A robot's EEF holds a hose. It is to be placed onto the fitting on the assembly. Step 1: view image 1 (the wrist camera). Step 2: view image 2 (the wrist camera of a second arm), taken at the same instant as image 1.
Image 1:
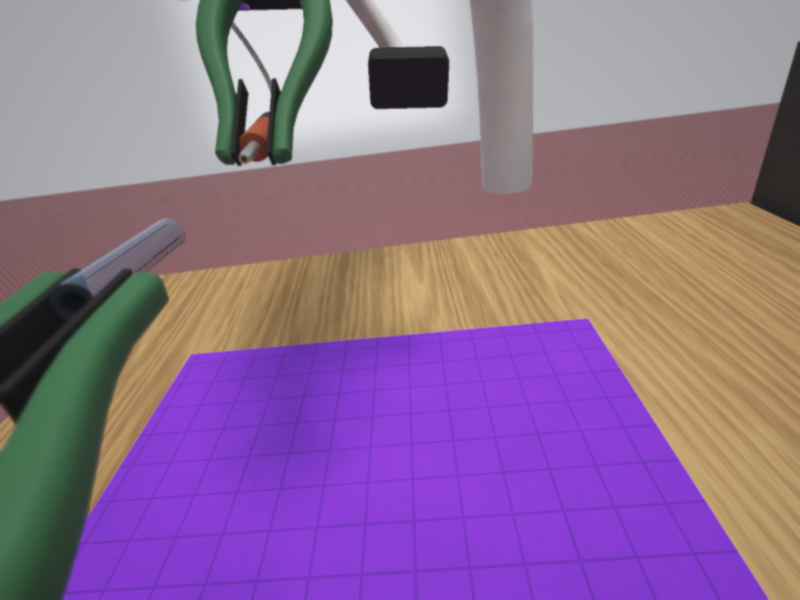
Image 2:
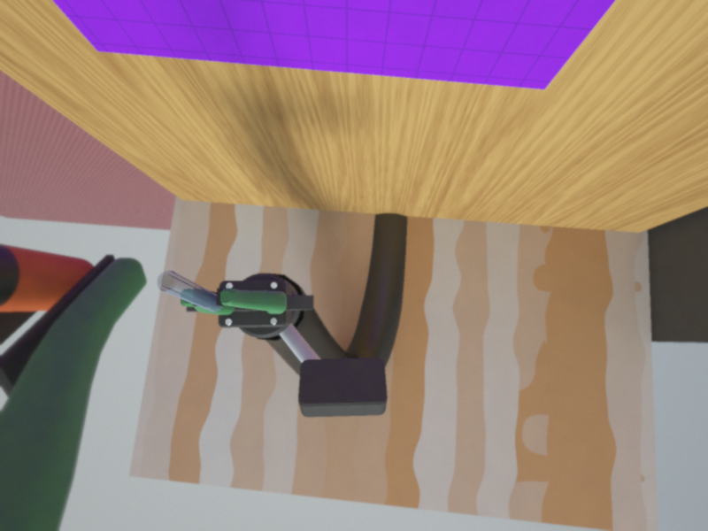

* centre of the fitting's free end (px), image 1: (244, 159)
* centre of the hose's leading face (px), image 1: (170, 232)
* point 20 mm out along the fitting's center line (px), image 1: (229, 176)
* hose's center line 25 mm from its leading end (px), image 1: (133, 260)
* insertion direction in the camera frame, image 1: [-0.01, -0.57, 0.82]
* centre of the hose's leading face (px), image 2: (167, 280)
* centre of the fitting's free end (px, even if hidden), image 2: (113, 287)
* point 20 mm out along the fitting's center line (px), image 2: (148, 290)
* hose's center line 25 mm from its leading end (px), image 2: (193, 293)
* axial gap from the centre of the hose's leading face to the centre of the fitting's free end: 54 mm
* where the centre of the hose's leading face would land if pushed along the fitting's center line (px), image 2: (81, 268)
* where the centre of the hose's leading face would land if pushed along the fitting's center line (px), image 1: (223, 172)

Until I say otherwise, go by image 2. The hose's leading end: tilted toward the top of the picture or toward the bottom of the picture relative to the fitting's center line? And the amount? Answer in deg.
10° up

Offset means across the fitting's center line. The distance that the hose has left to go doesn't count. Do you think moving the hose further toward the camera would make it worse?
No

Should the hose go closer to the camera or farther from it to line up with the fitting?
Closer

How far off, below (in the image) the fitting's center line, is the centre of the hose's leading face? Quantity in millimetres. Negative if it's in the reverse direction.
-4

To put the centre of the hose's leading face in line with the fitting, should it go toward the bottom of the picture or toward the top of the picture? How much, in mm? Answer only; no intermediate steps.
4 mm down

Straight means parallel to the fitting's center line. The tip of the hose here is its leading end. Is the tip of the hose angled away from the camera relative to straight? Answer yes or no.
yes

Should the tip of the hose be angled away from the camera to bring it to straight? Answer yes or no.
no

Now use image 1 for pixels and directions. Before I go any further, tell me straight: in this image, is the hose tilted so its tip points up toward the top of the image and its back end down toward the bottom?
No

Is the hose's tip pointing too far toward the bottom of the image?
Yes
